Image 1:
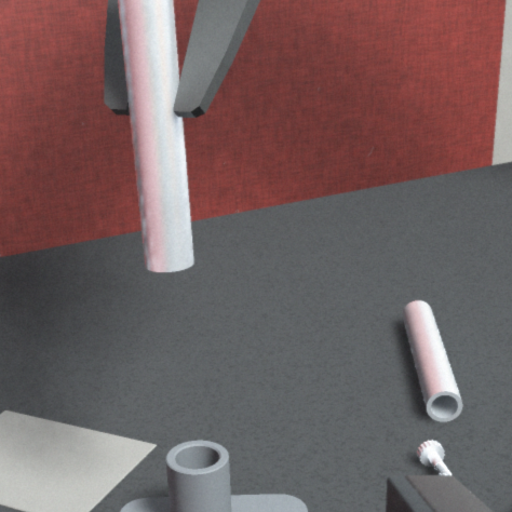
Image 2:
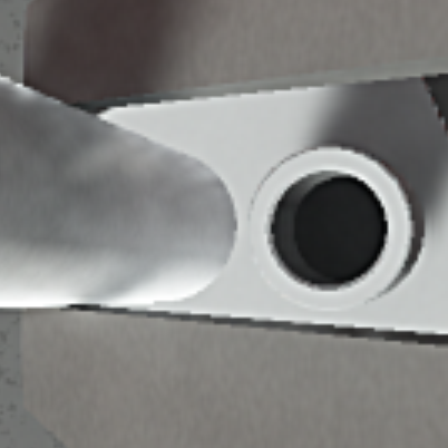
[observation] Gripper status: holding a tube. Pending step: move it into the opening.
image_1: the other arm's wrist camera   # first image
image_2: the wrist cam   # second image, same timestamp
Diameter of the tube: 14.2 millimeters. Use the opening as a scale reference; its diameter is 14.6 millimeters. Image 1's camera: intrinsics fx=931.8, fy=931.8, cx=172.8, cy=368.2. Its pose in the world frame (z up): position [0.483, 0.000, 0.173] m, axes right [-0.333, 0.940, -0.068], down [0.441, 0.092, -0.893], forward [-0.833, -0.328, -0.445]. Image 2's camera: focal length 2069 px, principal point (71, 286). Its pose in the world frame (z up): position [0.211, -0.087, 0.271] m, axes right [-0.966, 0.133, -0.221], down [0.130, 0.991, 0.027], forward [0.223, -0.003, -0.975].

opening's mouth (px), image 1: (197, 456)
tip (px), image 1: (169, 264)
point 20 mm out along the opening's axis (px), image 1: (193, 402)
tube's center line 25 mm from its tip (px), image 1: (161, 178)
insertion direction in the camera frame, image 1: [0.07, 0.89, 0.45]
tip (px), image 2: (161, 225)
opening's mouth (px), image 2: (328, 228)
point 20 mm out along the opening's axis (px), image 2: (311, 228)
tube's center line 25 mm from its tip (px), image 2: (112, 216)
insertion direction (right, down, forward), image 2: [0.22, -0.03, 0.97]
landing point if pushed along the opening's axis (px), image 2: (260, 226)
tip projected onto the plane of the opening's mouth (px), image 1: (184, 469)
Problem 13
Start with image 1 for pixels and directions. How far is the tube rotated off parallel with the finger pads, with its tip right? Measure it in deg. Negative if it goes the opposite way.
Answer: 2
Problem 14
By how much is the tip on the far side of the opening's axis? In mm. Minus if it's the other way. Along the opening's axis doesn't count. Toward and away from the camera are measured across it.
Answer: -7.5
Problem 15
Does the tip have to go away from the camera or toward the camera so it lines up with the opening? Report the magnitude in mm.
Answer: 7.5 mm away
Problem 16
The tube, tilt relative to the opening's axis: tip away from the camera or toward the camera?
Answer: toward
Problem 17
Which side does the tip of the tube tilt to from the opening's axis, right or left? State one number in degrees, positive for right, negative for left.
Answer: 1
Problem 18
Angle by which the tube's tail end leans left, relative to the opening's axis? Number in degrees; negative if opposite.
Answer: 1
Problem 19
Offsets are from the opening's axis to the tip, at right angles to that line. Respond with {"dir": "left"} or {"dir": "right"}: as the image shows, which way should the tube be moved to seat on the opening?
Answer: {"dir": "right"}
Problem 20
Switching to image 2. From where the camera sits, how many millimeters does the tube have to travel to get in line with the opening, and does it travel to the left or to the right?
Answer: 8.6 mm, to the right
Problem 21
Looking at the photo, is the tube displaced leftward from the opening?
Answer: Yes
